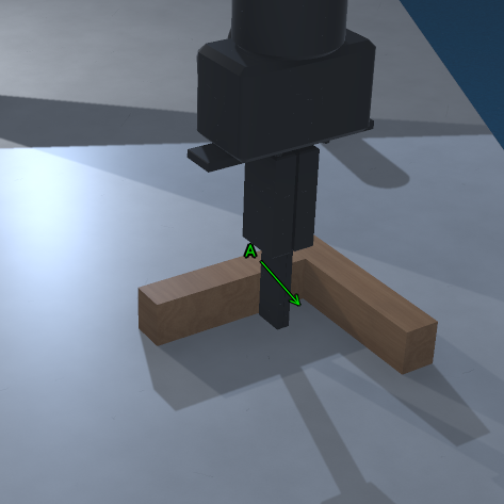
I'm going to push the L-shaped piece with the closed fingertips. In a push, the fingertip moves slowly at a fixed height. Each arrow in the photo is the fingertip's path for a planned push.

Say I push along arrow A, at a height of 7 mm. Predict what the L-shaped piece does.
It slides, and turns clockwise by about 5° (seen from above).
